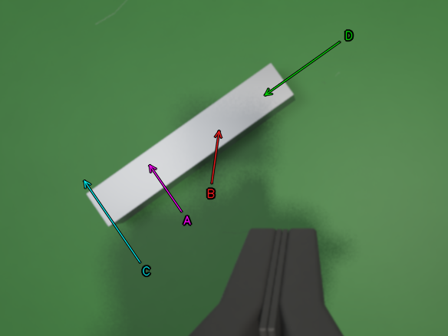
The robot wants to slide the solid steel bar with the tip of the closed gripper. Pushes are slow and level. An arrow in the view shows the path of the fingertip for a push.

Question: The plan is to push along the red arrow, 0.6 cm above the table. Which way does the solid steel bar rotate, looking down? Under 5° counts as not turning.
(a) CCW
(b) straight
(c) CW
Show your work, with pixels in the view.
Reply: The push goes from (211, 183) to (219, 131).
In the view, it goes mostly up.
The center of mass is at (195, 145).
The push's line passes right of the center of mass.
Pushing up, right of the center of mass, turns it counterclockwise.
Answer: a
